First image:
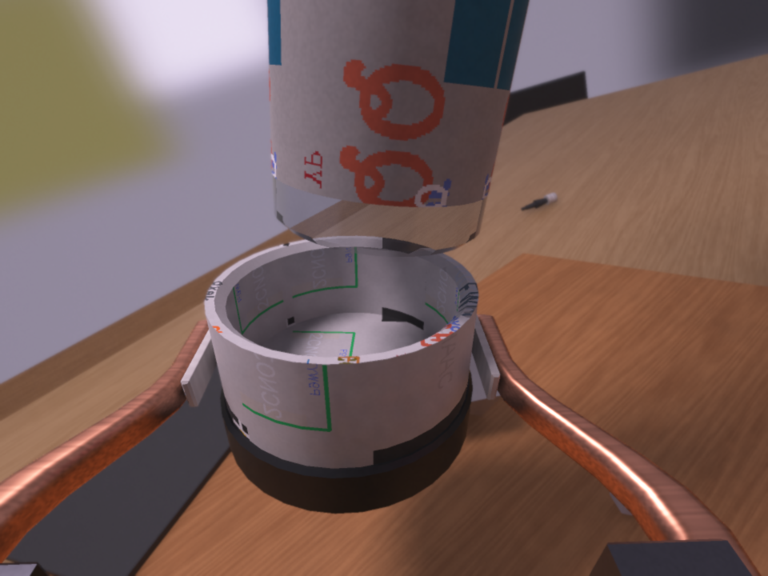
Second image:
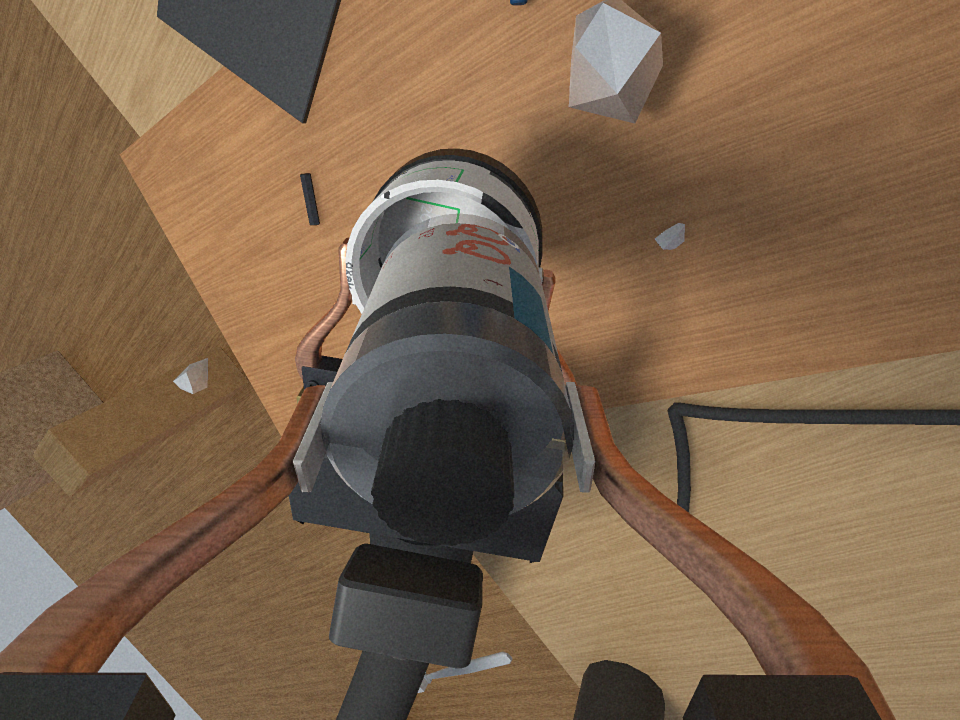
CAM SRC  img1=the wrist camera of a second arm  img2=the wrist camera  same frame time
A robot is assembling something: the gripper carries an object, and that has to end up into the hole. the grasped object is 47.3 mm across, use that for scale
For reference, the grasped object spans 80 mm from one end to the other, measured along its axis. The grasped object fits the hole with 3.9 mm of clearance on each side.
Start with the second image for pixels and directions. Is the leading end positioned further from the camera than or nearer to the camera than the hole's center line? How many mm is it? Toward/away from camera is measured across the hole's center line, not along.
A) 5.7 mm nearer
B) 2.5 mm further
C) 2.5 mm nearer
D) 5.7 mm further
A
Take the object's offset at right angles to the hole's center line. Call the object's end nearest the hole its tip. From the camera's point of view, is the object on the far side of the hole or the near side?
The near side
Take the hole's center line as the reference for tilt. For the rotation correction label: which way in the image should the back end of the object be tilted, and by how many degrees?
Left, 5.0°
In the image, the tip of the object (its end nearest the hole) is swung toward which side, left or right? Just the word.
left
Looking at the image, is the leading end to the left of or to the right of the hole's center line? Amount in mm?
right, 6.9 mm
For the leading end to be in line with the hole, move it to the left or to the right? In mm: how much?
left, 6.9 mm
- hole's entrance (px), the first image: (345, 281)
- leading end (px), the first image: (377, 220)
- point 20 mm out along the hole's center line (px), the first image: (341, 199)
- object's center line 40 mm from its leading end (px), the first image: (396, 18)
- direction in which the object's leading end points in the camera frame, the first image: [-0.10, 0.89, 0.45]
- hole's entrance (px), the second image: (440, 279)
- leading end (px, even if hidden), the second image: (460, 290)
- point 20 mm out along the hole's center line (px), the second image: (429, 308)
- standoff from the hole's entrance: 13.8 mm
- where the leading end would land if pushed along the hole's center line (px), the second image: (466, 272)
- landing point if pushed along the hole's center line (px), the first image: (377, 273)
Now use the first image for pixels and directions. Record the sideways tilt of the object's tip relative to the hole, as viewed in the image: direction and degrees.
Left, 5.3°
